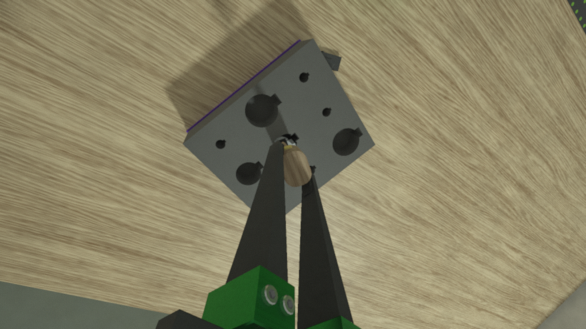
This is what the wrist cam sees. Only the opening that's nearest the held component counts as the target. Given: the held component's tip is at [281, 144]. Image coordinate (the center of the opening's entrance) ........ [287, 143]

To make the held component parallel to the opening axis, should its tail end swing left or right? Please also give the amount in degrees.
6° right

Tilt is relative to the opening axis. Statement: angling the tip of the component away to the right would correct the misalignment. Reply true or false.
false

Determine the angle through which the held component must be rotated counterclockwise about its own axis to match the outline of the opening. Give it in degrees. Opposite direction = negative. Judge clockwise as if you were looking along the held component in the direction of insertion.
18

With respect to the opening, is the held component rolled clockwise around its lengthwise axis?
yes
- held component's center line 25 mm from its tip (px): [284, 149]
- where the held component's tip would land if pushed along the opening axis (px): [281, 143]

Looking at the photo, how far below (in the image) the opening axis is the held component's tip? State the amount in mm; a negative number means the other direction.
0.1

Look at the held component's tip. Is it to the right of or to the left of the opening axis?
left

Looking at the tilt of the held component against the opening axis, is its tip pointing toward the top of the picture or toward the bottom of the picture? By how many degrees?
8° down

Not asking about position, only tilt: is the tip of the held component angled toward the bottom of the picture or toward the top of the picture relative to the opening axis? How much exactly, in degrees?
8° down
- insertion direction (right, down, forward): [-0.25, -0.37, 0.89]
